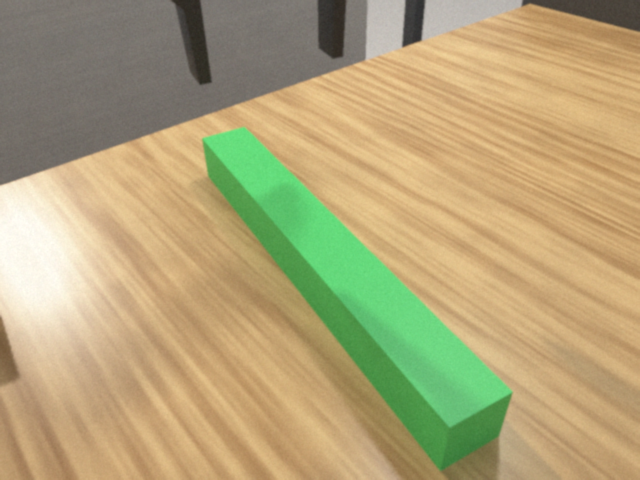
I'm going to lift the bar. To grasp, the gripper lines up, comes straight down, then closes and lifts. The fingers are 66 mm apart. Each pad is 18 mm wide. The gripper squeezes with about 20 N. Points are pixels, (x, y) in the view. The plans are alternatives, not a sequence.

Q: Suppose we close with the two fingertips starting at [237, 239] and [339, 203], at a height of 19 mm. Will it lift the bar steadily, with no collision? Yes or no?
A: Yes

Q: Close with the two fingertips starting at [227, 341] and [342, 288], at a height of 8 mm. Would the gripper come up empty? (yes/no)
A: yes

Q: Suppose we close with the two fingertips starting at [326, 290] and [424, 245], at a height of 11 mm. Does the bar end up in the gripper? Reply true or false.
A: false

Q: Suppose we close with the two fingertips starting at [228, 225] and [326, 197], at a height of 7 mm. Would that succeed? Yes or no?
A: Yes

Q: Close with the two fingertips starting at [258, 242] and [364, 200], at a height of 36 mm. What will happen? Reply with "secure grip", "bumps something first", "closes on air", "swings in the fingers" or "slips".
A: closes on air

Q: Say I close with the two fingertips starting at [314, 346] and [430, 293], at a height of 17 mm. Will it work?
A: Yes.

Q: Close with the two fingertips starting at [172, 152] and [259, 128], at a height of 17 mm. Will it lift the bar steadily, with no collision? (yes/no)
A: no
